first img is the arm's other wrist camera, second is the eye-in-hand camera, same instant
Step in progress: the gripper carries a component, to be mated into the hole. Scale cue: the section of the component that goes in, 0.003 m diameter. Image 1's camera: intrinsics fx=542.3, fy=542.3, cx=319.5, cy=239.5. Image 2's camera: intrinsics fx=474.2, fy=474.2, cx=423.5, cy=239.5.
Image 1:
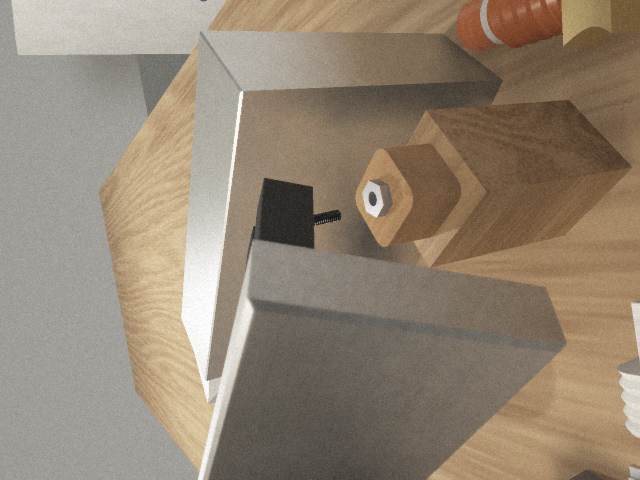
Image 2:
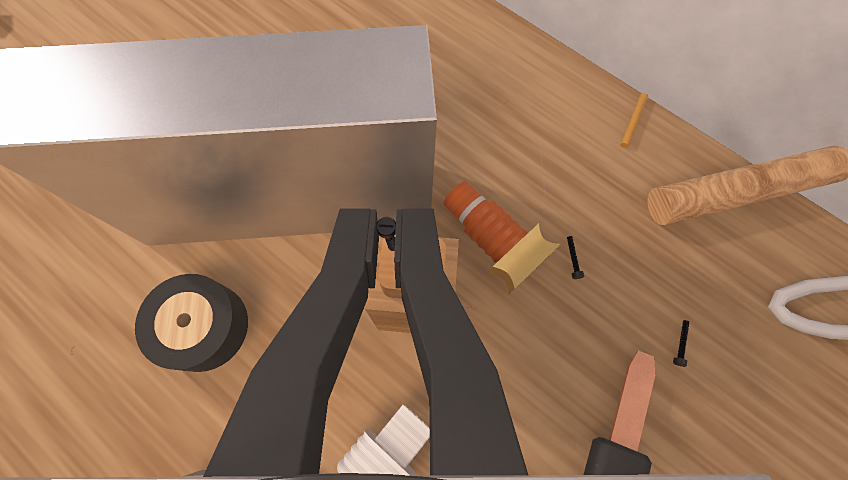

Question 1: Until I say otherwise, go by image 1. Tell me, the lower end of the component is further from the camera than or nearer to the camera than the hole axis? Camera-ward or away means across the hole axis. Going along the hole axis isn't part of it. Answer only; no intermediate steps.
Further

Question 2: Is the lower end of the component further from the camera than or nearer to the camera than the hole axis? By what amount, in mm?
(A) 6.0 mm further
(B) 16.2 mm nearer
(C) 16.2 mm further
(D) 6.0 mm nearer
A

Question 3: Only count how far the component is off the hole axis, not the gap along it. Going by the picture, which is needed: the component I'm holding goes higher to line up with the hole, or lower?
higher

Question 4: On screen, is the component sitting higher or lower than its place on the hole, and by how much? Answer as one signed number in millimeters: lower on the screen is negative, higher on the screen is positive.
-2.7 mm
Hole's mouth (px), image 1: (372,198)
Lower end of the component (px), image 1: (338,215)
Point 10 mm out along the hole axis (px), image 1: (339,204)
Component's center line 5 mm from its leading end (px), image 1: (322,218)
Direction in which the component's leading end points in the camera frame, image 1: [0.87, -0.21, 0.45]
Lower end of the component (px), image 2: (392,246)
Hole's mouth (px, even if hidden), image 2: (412,258)
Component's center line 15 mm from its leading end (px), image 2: (388,232)
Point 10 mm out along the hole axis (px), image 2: (412,250)
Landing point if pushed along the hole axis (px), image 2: (393,253)
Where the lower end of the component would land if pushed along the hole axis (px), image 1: (361,211)
